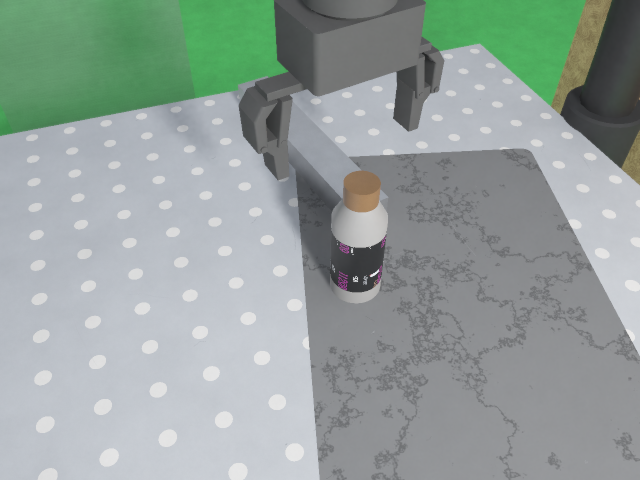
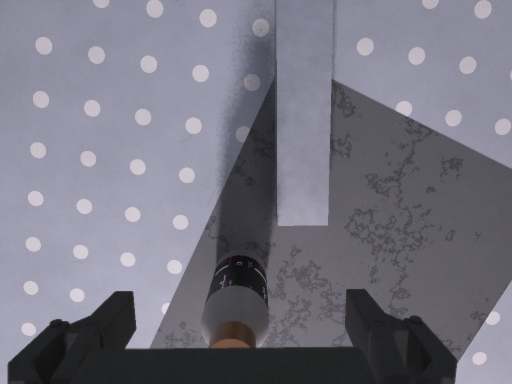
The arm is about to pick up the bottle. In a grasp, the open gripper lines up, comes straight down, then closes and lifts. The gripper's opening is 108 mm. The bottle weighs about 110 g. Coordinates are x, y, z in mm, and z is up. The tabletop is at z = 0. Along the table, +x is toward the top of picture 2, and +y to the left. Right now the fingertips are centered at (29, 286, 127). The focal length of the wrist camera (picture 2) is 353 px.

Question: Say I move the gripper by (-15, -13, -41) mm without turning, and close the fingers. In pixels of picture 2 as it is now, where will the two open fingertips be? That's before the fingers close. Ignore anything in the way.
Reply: (179, 299) and (349, 297)

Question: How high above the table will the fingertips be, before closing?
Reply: 86 mm

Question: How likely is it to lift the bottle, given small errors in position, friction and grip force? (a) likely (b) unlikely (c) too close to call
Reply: b

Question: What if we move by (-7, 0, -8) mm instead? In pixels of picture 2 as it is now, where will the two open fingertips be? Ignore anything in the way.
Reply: (141, 315) and (341, 313)

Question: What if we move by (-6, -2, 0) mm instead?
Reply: (139, 320) and (349, 318)

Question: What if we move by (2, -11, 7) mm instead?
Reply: (152, 314) and (372, 312)

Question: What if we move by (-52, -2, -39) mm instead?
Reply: (163, 353) and (329, 351)

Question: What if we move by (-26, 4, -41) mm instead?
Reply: (153, 315) and (322, 314)

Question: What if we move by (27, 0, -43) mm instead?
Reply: (156, 235) and (331, 233)

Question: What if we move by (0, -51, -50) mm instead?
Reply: (239, 271) and (405, 269)

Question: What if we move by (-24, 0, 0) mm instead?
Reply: (137, 352) and (343, 350)
